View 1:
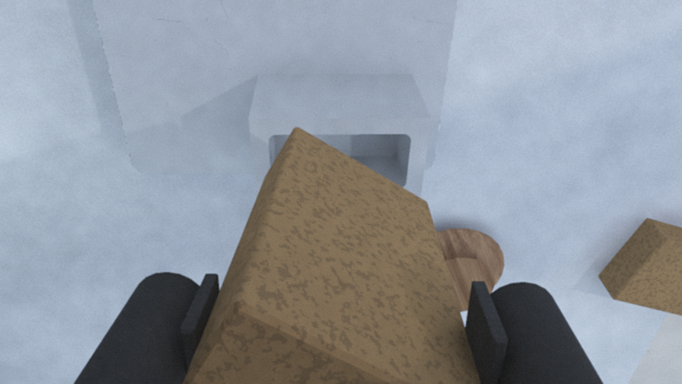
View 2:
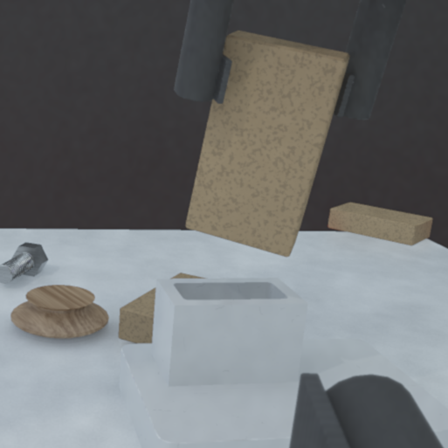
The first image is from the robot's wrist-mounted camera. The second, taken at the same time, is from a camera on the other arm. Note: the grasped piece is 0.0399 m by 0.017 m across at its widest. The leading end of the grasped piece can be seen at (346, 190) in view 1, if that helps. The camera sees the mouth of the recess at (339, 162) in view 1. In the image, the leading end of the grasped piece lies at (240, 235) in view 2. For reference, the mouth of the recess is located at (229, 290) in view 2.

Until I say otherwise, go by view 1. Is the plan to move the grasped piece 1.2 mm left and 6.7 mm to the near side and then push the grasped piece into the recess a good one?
Not yet. That move goes the wrong way. Swing the grasped piece's rear end 3° right and 10° to the far side, pivoting on its tip. Twist it 30° counterclockwise, as seen from its rear end. Move the grasped piece 1.2 mm left and 6.7 mm to the far side. Then guide it straight in.
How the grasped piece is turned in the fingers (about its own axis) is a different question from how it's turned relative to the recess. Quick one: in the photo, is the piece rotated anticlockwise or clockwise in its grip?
It's rotated clockwise in its grip.
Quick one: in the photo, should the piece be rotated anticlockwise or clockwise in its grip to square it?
It should be rotated anticlockwise in its grip.
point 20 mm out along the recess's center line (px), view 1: (343, 200)
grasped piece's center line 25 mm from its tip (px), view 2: (255, 173)
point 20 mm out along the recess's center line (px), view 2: (234, 242)
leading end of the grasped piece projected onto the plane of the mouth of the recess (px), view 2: (234, 296)
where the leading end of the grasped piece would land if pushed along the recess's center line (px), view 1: (341, 143)
